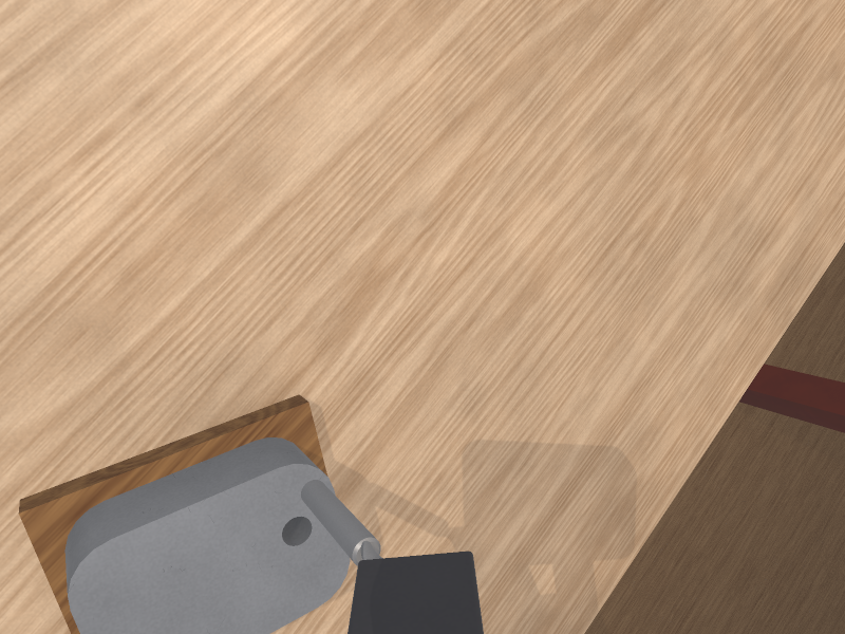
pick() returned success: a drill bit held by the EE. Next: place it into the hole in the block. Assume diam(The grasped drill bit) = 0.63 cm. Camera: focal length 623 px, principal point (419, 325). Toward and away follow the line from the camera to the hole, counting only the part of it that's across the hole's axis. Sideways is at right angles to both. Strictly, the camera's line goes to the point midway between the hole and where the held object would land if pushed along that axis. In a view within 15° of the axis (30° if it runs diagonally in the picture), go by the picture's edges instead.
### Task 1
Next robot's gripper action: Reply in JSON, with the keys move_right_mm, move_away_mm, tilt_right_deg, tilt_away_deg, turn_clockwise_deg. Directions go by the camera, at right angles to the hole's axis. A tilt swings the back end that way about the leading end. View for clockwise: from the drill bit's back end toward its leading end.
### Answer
{"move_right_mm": -8.8, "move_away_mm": 12.4, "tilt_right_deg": 0, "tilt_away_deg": 1, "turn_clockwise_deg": 0}
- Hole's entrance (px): (297, 531)
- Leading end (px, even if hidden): (312, 491)
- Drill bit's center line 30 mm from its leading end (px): (364, 550)
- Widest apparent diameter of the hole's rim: 33 px
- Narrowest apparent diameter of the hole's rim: 26 px
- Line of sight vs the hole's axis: 34.1°
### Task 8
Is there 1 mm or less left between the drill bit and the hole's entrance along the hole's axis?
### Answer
No
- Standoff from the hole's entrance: 9.9 mm
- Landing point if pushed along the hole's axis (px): (298, 475)
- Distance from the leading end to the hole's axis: 15.3 mm
